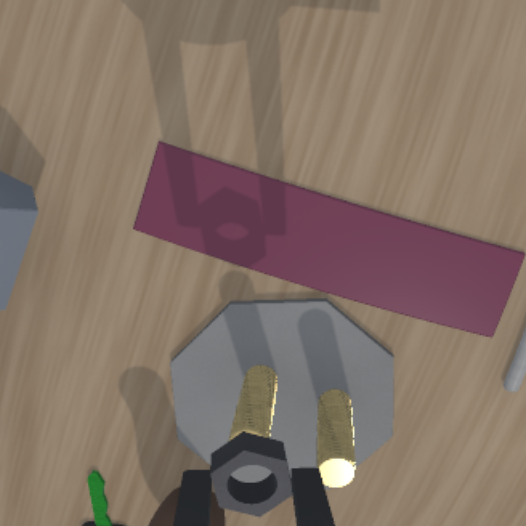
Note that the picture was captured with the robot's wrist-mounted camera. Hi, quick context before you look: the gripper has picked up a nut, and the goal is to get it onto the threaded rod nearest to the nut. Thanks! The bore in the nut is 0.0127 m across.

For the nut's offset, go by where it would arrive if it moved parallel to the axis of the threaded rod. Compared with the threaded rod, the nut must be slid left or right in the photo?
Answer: Left
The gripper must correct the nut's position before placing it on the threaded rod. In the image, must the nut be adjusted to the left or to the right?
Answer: To the left
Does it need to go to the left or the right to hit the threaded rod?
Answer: left
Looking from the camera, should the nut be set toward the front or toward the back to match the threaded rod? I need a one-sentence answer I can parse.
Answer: It should be set toward the back.
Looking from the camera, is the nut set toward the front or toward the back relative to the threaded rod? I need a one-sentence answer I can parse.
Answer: It is set toward the front.
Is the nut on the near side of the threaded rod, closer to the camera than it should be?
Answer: Yes
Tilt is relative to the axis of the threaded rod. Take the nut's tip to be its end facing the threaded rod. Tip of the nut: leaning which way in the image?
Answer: Left
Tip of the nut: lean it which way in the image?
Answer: Right
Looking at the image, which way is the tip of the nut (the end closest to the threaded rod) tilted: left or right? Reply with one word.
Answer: left
